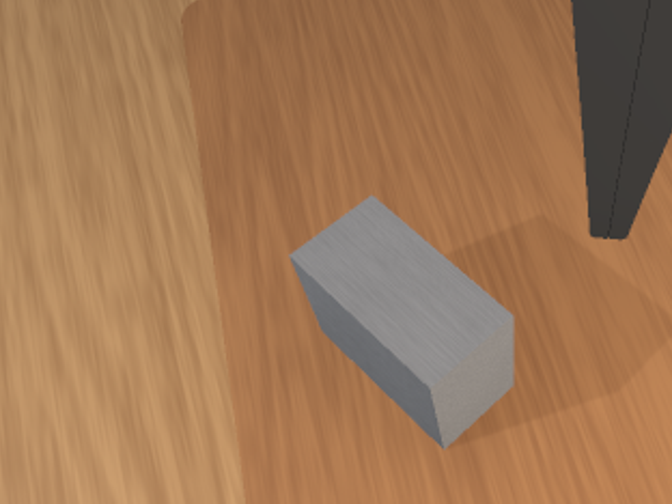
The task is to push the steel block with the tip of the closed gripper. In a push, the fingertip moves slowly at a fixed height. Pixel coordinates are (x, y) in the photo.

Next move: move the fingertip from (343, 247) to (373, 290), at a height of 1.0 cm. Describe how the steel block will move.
It slides along with almost no turn.
